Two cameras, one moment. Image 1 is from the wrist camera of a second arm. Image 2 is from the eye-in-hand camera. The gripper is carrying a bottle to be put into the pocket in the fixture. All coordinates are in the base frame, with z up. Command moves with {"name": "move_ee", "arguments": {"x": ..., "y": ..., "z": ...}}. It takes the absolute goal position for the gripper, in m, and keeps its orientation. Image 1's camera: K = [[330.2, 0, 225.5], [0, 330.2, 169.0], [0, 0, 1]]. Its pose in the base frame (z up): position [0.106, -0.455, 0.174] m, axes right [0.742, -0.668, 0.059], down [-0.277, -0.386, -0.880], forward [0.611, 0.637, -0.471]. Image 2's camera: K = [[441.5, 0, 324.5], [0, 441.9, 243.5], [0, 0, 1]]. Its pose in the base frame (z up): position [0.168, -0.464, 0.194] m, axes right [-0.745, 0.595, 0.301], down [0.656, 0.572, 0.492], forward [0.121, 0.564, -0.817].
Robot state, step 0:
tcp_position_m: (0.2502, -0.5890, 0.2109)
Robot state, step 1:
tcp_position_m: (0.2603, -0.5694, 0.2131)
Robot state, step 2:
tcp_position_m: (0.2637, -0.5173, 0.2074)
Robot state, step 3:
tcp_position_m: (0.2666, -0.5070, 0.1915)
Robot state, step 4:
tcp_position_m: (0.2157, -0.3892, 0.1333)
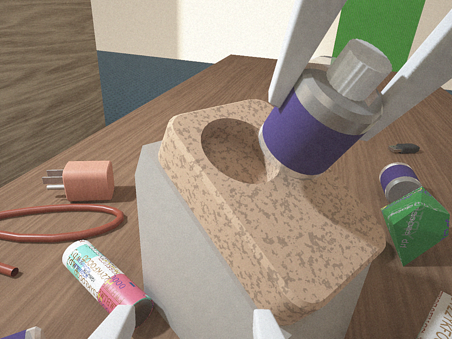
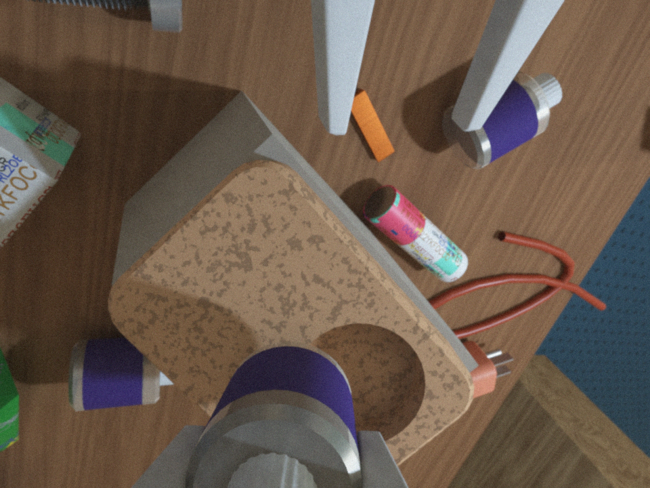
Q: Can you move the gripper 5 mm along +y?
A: {"name": "move_ee", "arguments": {"x": 0.2157, "y": -0.3842, "z": 0.1333}}
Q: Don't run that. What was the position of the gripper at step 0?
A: (0.2502, -0.5890, 0.2109)
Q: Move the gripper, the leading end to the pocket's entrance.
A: {"name": "move_ee", "arguments": {"x": 0.2025, "y": -0.3726, "z": 0.1313}}
